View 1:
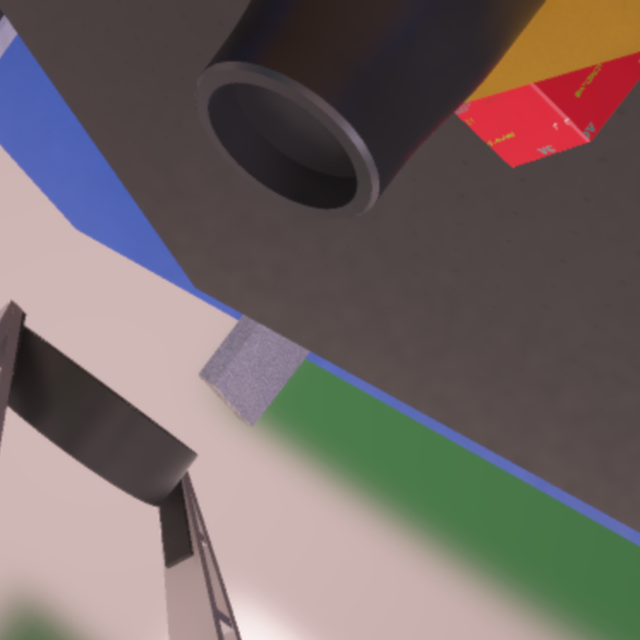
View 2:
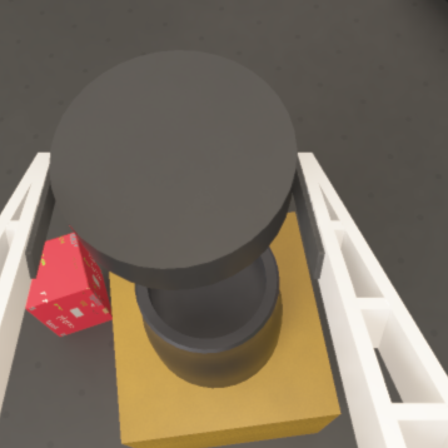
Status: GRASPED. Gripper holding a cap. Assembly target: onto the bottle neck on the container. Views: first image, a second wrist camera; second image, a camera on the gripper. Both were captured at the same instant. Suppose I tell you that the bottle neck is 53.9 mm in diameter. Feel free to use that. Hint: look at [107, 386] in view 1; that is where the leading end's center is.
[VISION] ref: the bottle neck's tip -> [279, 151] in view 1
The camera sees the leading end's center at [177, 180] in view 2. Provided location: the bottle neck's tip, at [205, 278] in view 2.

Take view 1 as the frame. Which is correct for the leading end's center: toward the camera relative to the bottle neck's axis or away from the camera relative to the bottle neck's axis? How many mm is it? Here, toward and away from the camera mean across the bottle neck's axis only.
Away, 4.6 mm

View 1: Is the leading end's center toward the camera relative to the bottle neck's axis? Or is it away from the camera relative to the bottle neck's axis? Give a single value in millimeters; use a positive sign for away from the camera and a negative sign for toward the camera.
+4.6

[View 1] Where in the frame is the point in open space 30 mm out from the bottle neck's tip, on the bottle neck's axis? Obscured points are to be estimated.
[206, 247]

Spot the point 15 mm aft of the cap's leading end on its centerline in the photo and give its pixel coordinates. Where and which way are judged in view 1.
[74, 431]

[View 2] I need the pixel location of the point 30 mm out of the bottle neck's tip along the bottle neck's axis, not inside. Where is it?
[200, 250]

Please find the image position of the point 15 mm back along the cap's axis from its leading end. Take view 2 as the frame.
[171, 153]

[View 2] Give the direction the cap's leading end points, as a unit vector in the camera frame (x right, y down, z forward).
[0.11, 0.45, 0.89]

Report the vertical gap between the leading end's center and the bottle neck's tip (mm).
73.7 mm

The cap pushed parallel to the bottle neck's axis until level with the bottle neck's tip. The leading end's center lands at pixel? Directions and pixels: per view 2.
[198, 268]

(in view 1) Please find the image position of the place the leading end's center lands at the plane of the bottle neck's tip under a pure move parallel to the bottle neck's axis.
[276, 160]

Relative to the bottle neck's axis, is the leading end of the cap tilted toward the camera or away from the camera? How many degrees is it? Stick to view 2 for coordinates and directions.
0°

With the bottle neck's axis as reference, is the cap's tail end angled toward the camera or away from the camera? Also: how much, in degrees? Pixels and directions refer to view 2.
0°
